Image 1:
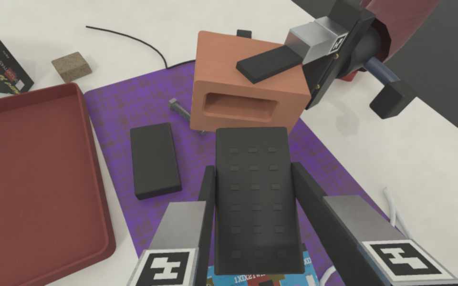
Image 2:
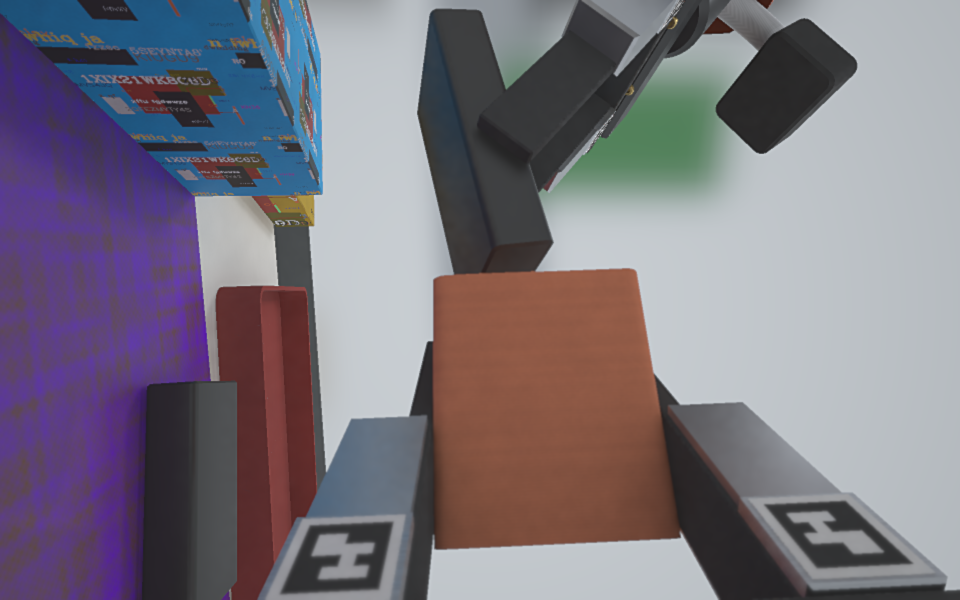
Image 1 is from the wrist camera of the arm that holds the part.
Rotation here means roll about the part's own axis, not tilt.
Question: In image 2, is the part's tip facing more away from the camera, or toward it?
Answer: toward

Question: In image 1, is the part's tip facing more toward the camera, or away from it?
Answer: away

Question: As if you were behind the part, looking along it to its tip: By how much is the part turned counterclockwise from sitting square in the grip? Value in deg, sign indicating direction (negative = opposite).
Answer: 0.1

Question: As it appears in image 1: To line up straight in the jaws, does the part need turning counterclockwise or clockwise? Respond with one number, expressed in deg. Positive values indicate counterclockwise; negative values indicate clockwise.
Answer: -0.1
